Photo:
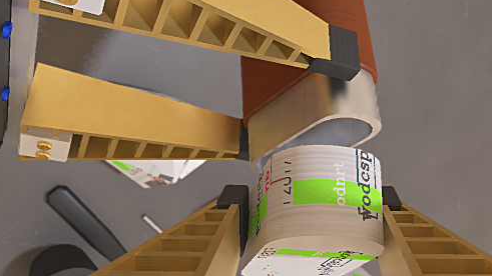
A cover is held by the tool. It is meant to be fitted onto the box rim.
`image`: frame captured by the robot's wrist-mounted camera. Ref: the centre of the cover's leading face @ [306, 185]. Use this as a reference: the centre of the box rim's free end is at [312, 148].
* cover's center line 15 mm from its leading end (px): [306, 234]
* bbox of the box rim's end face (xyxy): [250, 113, 380, 177]
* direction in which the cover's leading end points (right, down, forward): [0.01, -0.89, 0.45]
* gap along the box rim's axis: 22.8 mm
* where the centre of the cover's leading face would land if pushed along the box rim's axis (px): [300, 120]
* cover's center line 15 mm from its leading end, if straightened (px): [311, 233]
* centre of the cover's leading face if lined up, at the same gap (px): [318, 208]

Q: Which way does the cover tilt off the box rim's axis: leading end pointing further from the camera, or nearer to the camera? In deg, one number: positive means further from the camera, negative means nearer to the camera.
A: -1

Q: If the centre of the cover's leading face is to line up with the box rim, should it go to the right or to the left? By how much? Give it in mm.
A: 3.1 mm right

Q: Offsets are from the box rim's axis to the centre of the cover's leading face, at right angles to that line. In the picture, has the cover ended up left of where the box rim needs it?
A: Yes

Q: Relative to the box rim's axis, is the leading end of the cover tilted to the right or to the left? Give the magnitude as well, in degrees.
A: 6° right

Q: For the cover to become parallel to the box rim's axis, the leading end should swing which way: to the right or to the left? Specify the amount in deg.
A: 6° left

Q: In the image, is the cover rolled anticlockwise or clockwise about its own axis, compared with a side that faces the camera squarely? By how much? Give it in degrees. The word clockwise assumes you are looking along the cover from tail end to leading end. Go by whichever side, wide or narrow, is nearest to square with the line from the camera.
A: 15° clockwise

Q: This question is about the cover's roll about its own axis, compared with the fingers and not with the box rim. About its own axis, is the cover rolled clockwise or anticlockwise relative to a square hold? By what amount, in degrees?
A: 16° clockwise

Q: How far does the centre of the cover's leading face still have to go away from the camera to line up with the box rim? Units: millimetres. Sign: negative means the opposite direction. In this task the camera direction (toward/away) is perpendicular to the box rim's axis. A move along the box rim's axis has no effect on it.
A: 23.2

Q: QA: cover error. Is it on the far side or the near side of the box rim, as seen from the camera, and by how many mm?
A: Near side, 23.2 mm

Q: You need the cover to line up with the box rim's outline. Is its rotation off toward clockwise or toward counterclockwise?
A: It's off toward counterclockwise.

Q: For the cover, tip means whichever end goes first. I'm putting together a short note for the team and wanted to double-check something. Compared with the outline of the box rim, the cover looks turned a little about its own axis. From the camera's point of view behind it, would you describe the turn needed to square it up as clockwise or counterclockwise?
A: Clockwise
